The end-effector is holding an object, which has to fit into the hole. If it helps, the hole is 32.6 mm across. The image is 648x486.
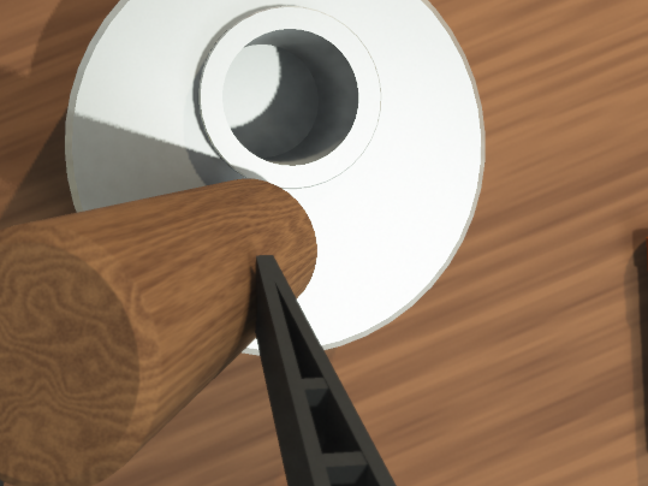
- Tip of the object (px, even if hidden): (251, 245)
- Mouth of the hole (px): (290, 97)
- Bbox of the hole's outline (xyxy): [222, 29, 358, 165]
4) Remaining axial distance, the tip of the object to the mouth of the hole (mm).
Unclear when looking along the axis: probably 0 to 12 mm. A look from the side would help.
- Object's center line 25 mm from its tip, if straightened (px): (269, 264)
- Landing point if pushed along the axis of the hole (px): (246, 240)
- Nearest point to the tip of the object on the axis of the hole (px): (297, 96)
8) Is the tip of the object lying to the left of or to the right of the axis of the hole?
Left
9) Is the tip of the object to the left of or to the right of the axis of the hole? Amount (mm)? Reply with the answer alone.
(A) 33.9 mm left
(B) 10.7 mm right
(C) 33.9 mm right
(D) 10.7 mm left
D
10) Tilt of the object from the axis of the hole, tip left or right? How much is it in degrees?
22 degrees right
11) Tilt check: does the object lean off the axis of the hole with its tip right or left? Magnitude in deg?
22 degrees right
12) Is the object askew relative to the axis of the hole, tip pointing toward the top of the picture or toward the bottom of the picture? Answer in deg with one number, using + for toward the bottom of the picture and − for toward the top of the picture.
+1
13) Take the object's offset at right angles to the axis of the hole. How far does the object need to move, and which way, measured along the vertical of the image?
33.8 mm toward the top
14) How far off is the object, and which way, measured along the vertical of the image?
33.8 mm toward the bottom
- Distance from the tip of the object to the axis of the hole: 35.5 mm
